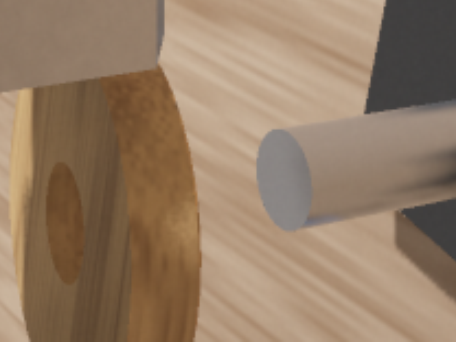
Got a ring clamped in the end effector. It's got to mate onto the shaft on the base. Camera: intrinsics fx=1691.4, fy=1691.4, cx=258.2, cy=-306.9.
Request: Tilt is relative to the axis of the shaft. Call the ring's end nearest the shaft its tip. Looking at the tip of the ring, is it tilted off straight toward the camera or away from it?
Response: Toward
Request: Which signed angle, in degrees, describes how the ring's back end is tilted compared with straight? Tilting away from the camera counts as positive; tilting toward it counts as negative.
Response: +7.2°
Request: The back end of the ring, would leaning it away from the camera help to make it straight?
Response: No
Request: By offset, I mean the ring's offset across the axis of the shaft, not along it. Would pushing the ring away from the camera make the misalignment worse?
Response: Yes
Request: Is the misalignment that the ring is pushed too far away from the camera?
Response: Yes
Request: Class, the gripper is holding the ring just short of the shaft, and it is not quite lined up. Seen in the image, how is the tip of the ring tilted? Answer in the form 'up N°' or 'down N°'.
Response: down 3.3°
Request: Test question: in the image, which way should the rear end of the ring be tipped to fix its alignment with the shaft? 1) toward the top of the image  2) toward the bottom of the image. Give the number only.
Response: 2
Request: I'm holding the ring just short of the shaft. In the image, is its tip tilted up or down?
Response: Down
